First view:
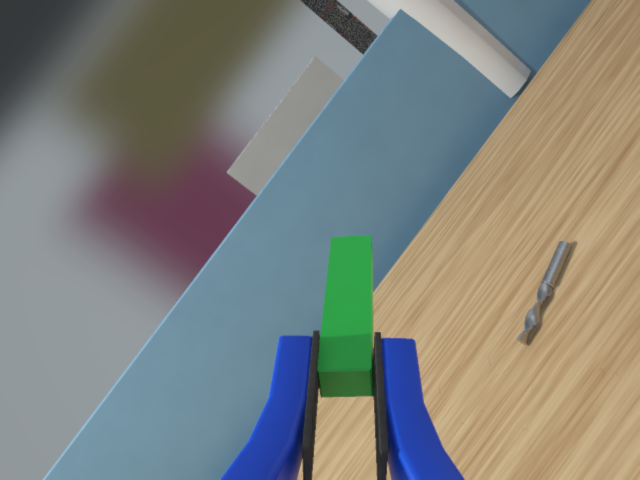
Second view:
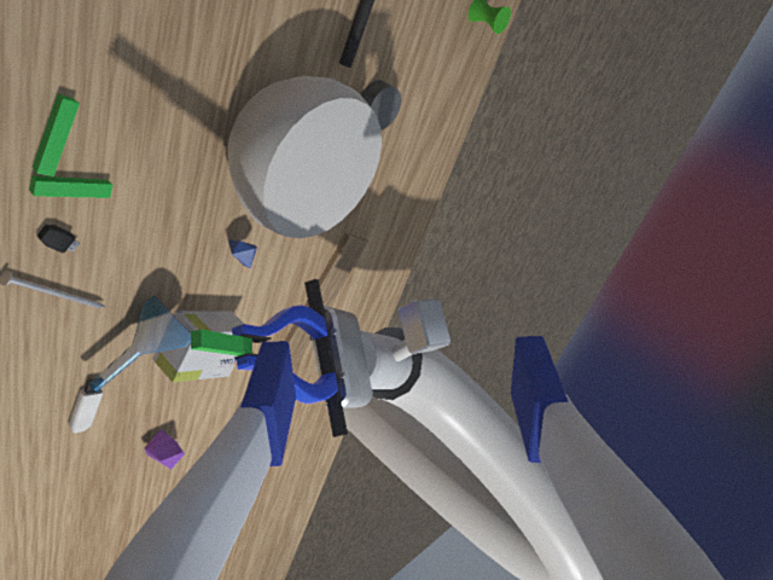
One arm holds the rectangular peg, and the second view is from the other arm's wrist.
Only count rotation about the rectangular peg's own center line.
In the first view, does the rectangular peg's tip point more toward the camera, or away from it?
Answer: away

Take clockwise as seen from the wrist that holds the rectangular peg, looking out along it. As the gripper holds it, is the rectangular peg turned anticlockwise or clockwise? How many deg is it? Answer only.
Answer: anticlockwise, 5°

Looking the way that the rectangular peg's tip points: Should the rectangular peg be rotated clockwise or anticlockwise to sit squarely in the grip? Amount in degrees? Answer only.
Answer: clockwise, 5°

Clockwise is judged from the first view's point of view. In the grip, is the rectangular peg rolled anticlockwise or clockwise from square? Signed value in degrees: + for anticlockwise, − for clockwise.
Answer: +5
